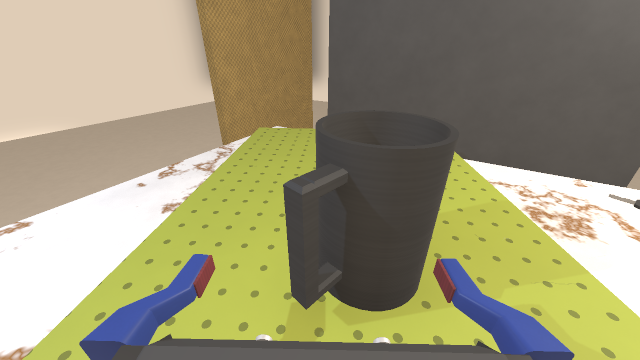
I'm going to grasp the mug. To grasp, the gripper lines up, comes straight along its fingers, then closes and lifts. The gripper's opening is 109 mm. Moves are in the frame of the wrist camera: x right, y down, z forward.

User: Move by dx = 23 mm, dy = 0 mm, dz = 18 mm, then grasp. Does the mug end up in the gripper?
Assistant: Yes.
